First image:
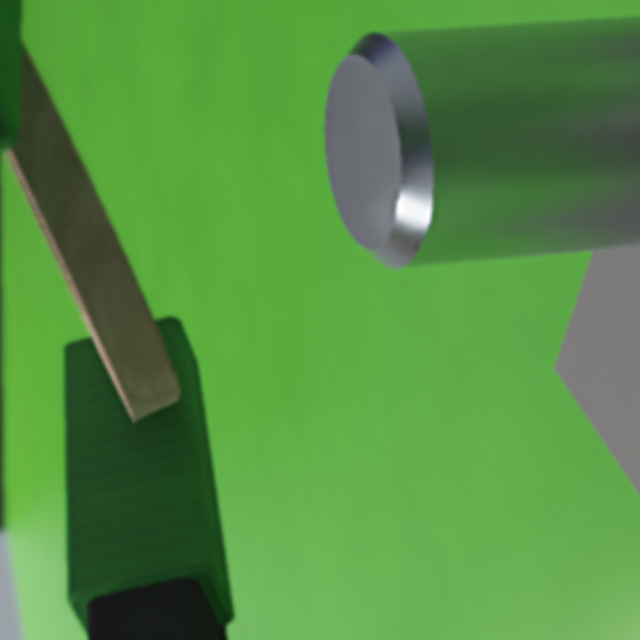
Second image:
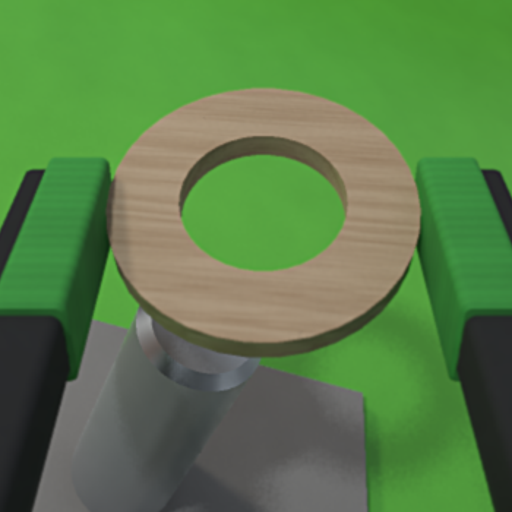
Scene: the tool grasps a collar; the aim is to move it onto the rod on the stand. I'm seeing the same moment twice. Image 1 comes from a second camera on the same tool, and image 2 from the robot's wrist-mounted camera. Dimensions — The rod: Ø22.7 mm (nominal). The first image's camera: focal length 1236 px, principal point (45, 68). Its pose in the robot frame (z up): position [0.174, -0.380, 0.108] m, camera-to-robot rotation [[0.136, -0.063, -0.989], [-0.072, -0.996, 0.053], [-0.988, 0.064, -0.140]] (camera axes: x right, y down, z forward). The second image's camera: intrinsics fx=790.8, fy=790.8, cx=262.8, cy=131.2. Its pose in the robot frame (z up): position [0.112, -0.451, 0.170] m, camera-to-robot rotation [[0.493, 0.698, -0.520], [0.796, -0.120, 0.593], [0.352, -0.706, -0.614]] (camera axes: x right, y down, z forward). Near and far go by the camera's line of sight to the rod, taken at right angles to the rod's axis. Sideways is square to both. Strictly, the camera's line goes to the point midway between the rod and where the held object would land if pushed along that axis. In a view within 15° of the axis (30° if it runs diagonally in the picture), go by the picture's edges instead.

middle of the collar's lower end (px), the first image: (72, 173)
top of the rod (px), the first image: (359, 151)
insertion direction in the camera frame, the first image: [0.99, -0.06, 0.14]
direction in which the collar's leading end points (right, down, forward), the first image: [0.90, -0.42, 0.07]
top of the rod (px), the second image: (204, 323)
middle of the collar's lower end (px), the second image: (263, 217)
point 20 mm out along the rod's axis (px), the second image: (244, 251)
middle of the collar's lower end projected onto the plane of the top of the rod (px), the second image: (205, 323)
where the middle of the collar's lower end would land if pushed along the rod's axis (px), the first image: (359, 151)
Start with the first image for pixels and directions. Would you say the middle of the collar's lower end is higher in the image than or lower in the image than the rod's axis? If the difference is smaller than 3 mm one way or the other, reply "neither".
neither
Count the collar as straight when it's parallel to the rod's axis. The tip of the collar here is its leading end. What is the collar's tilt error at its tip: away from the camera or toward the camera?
The tip is off by 6° toward the camera.
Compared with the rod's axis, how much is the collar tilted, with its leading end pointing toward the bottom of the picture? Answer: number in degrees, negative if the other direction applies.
-21
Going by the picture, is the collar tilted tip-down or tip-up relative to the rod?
tip-up
